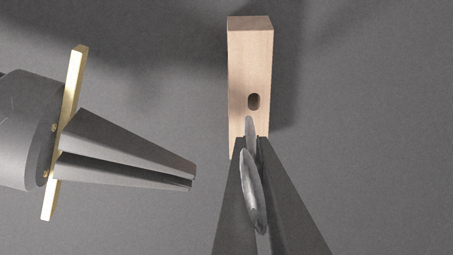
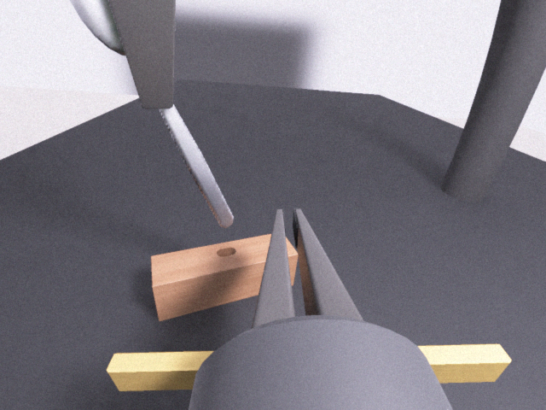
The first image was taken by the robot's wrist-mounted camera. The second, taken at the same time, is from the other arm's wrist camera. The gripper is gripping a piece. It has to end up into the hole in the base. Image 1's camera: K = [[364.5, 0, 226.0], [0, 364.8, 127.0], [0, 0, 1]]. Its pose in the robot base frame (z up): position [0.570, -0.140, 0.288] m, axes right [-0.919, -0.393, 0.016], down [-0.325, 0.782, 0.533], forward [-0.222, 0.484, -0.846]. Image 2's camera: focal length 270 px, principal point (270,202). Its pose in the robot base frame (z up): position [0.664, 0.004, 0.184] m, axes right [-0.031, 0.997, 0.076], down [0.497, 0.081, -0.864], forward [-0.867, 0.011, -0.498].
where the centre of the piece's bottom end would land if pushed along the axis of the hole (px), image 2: (228,256)
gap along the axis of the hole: 30.6 mm
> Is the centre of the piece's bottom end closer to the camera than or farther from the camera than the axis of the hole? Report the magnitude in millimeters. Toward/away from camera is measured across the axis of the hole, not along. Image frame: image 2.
closer, 5.3 mm
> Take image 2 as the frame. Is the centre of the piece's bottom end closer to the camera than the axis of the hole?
yes
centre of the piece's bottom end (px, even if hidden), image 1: (249,122)
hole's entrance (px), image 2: (226,252)
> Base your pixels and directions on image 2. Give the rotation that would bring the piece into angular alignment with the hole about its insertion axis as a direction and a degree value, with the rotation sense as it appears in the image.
clockwise 15 deg
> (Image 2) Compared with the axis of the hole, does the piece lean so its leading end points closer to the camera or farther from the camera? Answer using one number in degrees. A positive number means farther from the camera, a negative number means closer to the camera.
9
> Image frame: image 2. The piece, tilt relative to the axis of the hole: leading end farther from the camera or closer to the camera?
farther
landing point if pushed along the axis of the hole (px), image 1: (246,102)
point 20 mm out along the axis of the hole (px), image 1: (256,114)
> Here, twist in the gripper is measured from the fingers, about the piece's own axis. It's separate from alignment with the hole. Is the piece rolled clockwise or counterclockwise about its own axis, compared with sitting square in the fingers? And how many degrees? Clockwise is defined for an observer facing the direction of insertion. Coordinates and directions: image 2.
counterclockwise, 14°
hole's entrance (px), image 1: (253,101)
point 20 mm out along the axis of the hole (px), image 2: (226,232)
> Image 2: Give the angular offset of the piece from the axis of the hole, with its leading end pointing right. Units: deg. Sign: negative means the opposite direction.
20
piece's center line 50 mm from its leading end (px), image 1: (250,136)
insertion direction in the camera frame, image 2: [-0.08, 0.86, 0.50]
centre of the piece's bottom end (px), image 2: (228,224)
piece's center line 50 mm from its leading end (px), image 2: (200,171)
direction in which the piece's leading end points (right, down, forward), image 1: [0.05, -0.17, 0.98]
